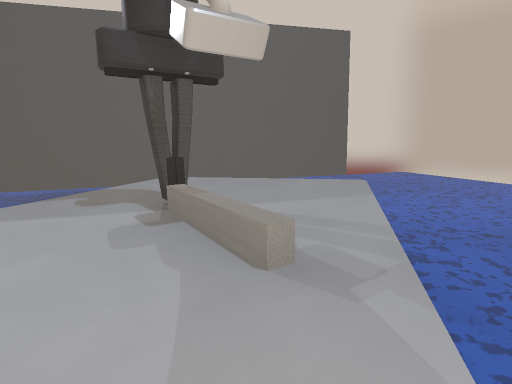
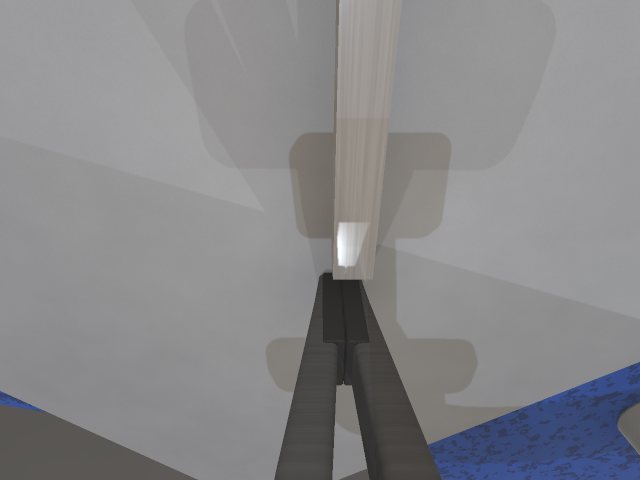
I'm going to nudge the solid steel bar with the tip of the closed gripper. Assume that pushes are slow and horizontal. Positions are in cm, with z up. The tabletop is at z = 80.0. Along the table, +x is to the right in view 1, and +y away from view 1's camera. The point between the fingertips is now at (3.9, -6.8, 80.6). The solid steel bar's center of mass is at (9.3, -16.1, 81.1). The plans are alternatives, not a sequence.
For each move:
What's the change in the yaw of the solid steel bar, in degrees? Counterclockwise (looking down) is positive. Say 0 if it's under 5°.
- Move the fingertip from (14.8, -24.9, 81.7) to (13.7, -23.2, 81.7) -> 0
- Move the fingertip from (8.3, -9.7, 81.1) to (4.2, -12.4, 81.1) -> 25
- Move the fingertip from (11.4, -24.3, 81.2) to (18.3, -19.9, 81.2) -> 37
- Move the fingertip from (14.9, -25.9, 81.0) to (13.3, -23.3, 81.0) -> 0
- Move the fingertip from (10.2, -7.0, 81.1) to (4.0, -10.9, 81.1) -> 20
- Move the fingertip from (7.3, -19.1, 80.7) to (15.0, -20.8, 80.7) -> 22
